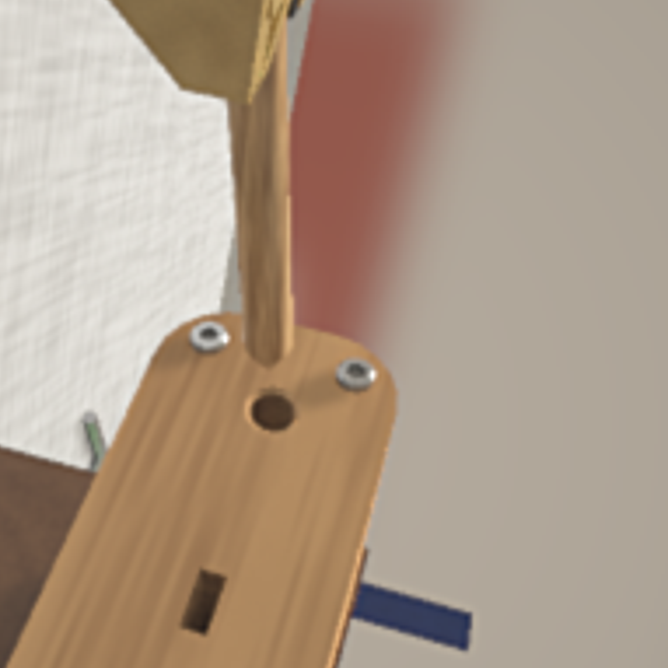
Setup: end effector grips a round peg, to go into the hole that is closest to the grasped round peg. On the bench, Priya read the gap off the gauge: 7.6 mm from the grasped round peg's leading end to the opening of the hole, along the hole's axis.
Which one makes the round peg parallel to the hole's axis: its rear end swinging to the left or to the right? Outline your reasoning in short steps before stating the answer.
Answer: Tip at x=268, y=361
30 mm back along its center line: x=258, y=126
If it were straight, that would be at x=286, y=125
The difference has a component of 28.6 px to the left
At about 12.41 px/mm, that's 28.6 / 12.41 = 2.3 mm
Its rear end leans asin(2.3 / 30) = 4° that way, so its tip points to the right
=> Right

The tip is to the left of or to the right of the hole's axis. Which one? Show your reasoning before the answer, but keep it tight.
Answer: Tip at x=268, y=361, hole at x=273, y=409
Gap along the axis ≈ 7.6 mm
Pushed straight in, it lands at x=265, y=406
Its miss has a component of 7.8 px to the left
Scale that way ≈ 9.12 px/mm
Offset = 7.8 / 9.12 = 0.9 mm
=> Left

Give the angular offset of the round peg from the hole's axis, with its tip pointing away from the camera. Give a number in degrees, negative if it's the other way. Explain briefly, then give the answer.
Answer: If it were straight, the round peg would be seen about 39° from end-on
It's seen about 39° from end-on
Its rear end leans 39 - 39 = 0°
=> 0

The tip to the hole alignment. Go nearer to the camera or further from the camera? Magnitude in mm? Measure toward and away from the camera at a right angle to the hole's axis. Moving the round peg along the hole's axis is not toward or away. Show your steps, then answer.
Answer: Tip at x=268, y=361, hole at x=273, y=409
Gap along the axis ≈ 7.6 mm
Pushed straight in, it lands at x=265, y=406
Its miss has a component of 2.9 px further from the camera
Scale that way ≈ 7.28 px/mm
Offset = 2.9 / 7.28 = 0.4 mm
=> 0.4 mm nearer

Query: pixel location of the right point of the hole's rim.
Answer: x=296, y=411

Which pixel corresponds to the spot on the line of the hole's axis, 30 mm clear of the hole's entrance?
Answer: x=291, y=201

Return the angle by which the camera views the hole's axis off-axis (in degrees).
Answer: 37

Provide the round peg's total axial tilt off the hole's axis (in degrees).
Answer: 4
